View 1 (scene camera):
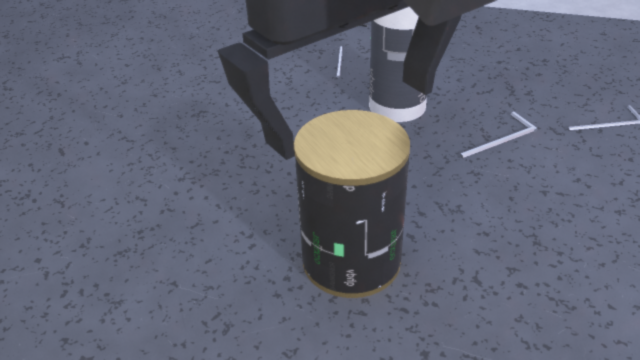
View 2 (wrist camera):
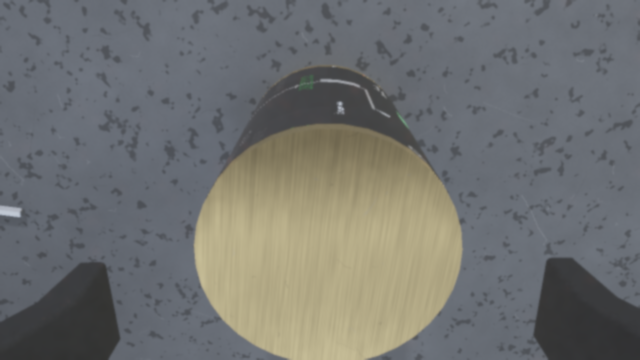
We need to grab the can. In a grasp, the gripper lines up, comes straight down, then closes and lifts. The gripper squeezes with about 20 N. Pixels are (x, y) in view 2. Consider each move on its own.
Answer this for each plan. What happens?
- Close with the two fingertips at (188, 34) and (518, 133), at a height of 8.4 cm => A finger catches its edge, and pushes it aside.
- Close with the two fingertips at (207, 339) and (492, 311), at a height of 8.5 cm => It slips out as the fingers close.
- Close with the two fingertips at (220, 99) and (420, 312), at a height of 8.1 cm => It's held firmly, and lifts cleanly.
